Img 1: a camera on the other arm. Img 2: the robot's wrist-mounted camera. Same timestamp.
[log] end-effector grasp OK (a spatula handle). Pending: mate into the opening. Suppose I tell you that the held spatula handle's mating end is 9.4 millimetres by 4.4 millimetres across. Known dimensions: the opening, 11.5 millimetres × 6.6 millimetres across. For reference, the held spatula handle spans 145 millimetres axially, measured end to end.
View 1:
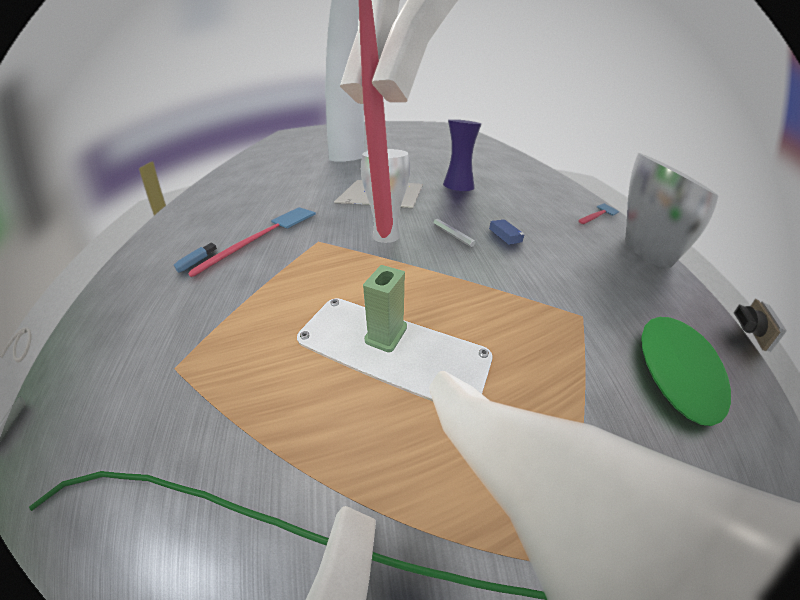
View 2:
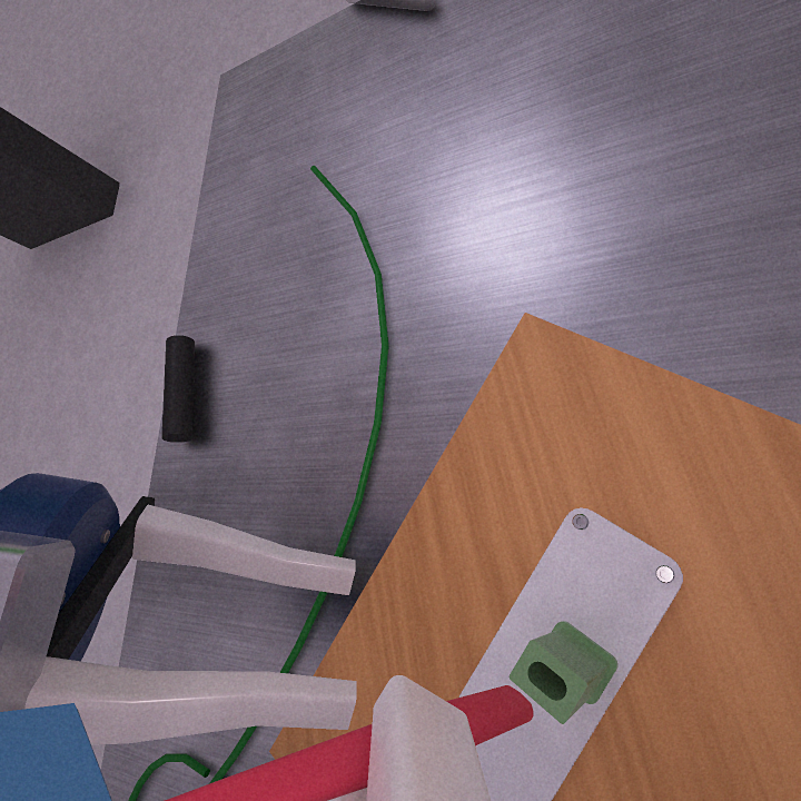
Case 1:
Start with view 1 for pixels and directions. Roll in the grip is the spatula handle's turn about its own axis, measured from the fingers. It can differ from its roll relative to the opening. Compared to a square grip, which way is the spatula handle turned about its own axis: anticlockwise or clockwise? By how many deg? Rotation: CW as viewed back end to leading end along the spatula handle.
Clockwise, 2°
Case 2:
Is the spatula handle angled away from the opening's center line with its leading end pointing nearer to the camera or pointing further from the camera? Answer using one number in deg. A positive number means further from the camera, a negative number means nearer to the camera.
3
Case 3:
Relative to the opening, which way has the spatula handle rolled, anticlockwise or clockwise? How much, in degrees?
Clockwise, 2°
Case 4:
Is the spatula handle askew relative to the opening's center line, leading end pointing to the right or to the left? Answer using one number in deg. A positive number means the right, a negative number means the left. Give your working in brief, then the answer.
Leading end at (385, 234)
50 mm back along its center line: (374, 113)
If it were straight, that would be at (384, 112)
The difference has a component of 9.9 px to the left
At about 2.91 px/mm, that's 9.9 / 2.91 = 3.4 mm
Its back end leans asin(3.4 / 50) = 4° that way, so its leading end points to the right
Answer: 4
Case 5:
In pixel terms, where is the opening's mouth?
(384, 278)
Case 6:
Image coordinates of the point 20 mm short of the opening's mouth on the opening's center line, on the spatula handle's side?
(383, 240)
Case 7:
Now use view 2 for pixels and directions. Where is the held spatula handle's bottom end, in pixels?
(521, 701)
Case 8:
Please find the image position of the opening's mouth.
(546, 680)
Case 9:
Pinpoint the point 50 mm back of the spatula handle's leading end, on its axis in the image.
(421, 736)
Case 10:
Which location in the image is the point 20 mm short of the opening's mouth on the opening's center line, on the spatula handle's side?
(525, 694)
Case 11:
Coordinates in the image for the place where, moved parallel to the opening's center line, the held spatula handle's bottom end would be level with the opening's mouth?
(546, 684)
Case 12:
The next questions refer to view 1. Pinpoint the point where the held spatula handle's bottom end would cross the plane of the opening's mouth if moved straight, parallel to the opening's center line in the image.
(386, 277)
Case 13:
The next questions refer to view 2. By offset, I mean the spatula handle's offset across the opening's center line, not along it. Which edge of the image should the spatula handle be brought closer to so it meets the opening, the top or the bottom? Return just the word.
top
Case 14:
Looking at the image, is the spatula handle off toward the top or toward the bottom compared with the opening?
It's off toward the bottom of the image.
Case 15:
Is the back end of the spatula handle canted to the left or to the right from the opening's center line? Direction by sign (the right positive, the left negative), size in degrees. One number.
-2
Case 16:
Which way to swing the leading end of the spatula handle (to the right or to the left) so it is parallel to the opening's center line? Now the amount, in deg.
Left, 2°
